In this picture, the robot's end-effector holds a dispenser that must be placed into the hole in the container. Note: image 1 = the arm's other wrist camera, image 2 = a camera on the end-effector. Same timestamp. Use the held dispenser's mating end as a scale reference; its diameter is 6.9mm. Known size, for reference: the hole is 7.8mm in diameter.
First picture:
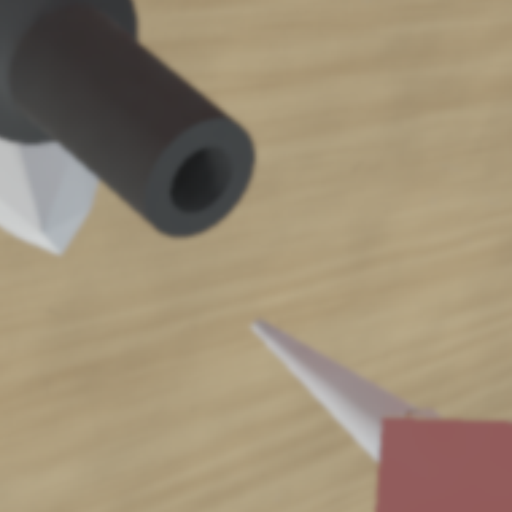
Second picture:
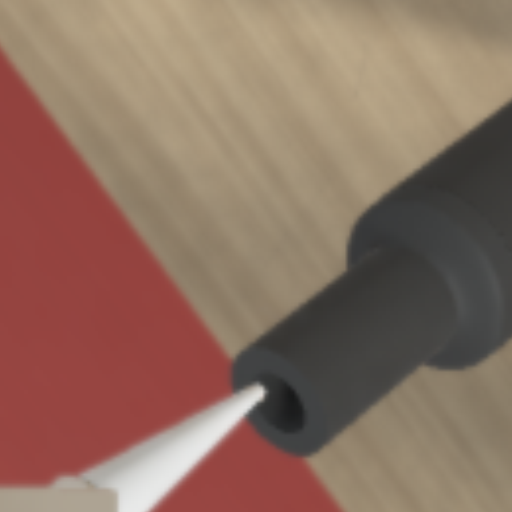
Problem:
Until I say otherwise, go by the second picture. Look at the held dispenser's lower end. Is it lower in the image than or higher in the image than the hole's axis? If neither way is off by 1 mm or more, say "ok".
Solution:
Higher
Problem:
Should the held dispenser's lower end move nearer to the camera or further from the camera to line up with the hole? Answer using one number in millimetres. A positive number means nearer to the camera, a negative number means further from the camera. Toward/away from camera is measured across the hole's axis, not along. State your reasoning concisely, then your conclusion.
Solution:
The second picture: leading end at (259, 390), hole at (277, 403)
The first picture: leading end at (257, 323), hole at (201, 180)
Let g be the gap along the axis, d the offset away from the second picture's camera, and s the offset downward in the second picture
s ≈ -2.2 mm
In the second picture it looks 0.6 mm out along the axis: 0.83 g + 0.56 d = 0.6
In the first picture it looks 13.5 mm out along the axis: 0.78 g - 0.42 d - 0.47 s = 13.5
Solving: g = 9.2 mm, d = -12.6 mm
Answer: -12.6
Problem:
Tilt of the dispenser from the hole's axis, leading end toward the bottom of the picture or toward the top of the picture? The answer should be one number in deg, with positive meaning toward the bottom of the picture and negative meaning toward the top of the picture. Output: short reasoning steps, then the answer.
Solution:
Leading end at (259, 390)
10 mm back along its center line: (186, 443)
If it were straight, that would be at (189, 445)
The difference has a component of 3.6 px toward the top of the picture
At about 10.52 px/mm, that's 3.6 / 10.52 = 0.3 mm
Its back end leans asin(0.3 / 10) = 2° that way, so its leading end points toward the bottom of the picture
Answer: 2
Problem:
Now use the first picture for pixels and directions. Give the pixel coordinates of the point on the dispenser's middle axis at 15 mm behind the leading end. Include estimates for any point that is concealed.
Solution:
(355, 401)
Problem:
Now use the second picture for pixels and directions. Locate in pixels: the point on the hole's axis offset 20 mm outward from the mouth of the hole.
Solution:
(150, 505)
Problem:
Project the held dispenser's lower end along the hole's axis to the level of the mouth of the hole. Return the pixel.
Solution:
(320, 341)
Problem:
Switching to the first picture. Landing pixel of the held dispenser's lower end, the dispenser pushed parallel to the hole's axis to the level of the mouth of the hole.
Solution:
(202, 275)
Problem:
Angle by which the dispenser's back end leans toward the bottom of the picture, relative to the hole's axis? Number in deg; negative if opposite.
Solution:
-3
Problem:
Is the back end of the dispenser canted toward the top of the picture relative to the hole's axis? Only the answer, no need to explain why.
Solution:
Yes
